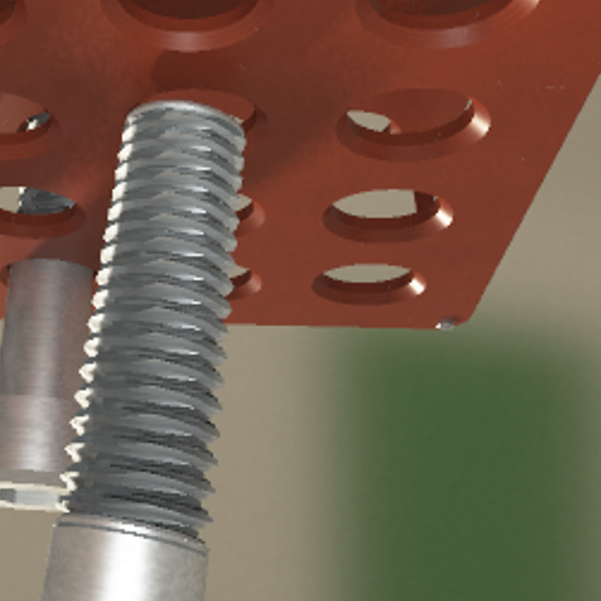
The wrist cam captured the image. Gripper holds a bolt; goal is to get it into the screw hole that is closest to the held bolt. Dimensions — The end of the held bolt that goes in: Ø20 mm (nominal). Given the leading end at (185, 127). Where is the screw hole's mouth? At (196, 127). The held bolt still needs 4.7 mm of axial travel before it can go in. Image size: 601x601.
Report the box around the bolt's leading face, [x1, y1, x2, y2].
[129, 98, 241, 153]
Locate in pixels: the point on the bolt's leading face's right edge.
(241, 134)
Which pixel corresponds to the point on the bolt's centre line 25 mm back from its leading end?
(164, 283)
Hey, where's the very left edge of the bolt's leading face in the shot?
(129, 120)
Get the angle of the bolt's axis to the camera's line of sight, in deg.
63
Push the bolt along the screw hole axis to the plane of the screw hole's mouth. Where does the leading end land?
(185, 101)
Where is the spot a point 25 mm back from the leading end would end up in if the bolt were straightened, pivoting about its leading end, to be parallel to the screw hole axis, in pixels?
(184, 284)
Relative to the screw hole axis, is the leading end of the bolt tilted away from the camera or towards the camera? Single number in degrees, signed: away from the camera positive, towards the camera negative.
-2
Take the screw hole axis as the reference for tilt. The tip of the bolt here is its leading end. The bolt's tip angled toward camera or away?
toward
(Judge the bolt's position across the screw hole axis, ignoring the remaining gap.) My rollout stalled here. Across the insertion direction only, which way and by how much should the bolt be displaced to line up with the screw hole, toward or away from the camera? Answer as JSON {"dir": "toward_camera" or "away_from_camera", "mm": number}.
{"dir": "away_from_camera", "mm": 8.3}
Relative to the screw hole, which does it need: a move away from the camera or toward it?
away
